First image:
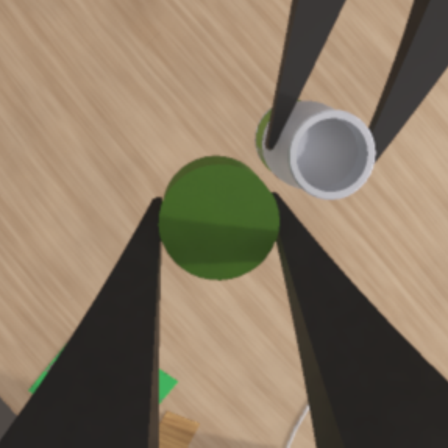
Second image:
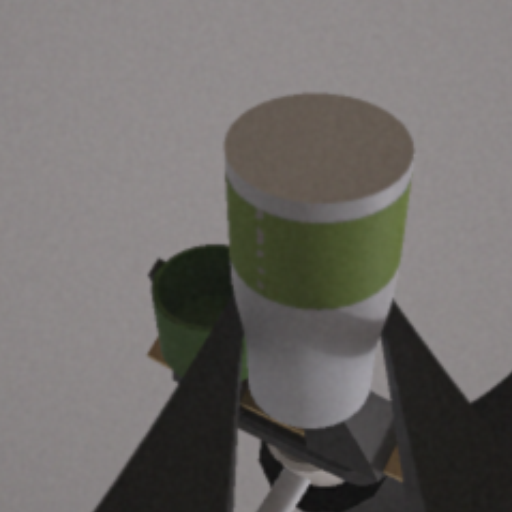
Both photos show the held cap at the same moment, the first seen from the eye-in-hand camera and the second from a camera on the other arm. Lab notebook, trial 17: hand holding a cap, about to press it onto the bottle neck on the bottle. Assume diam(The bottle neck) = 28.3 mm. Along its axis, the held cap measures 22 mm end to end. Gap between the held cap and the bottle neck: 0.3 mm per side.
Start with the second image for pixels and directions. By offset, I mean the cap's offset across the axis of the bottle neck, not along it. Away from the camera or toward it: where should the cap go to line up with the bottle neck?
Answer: Toward it
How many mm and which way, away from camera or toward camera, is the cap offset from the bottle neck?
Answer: 32.1 mm away from the camera.
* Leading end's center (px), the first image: [215, 207]
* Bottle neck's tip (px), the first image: [332, 155]
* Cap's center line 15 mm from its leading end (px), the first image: [217, 217]
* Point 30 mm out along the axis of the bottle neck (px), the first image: [361, 167]
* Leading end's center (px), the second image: [212, 284]
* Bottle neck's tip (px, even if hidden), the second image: [309, 379]
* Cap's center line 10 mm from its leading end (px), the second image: [214, 310]
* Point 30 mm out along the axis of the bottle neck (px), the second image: [306, 447]
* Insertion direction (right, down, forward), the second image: [0.00, -0.81, -0.59]
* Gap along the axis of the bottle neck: 0.1 mm
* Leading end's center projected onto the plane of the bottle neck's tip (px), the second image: [212, 284]
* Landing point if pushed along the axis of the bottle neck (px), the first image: [215, 207]
